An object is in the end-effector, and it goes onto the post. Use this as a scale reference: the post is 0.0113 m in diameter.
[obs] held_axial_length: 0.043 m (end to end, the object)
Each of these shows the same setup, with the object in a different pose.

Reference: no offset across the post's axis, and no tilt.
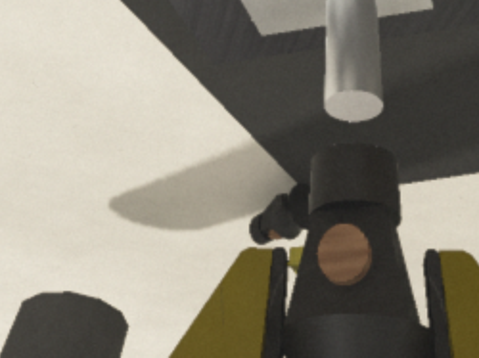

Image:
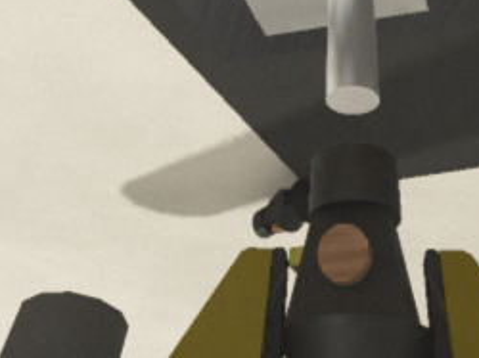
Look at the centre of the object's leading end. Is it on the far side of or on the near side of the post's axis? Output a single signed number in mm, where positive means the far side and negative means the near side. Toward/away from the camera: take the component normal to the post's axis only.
-9.2

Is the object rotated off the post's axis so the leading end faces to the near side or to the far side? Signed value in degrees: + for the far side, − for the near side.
0

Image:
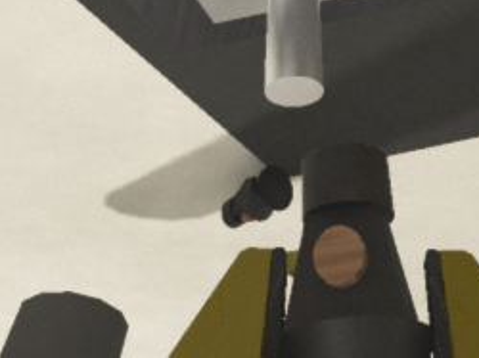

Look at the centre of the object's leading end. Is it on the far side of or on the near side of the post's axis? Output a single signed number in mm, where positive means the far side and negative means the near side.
2.4

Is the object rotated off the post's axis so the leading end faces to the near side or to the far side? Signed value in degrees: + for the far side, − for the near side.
1

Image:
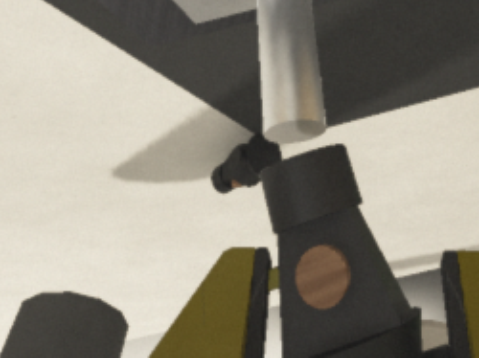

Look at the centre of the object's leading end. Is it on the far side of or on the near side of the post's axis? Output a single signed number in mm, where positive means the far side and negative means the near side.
-1.2

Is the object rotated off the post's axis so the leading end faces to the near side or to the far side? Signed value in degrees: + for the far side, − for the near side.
-11

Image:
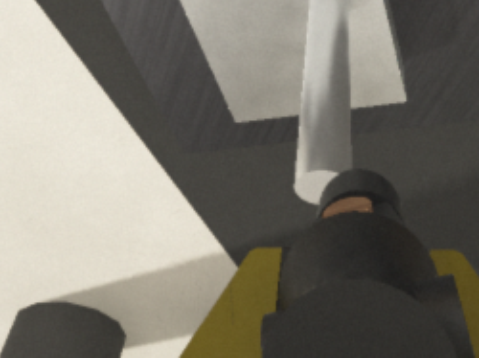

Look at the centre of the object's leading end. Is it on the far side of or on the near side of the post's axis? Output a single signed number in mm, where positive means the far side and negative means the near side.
-3.3

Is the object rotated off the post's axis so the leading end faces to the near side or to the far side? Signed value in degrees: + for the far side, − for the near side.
35

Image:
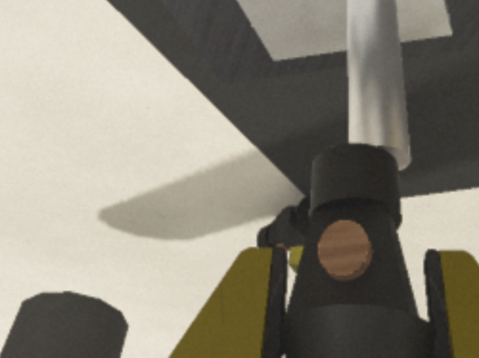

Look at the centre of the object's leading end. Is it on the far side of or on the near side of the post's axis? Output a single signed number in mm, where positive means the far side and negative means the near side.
-1.1

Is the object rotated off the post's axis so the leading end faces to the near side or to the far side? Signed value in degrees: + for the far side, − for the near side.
5
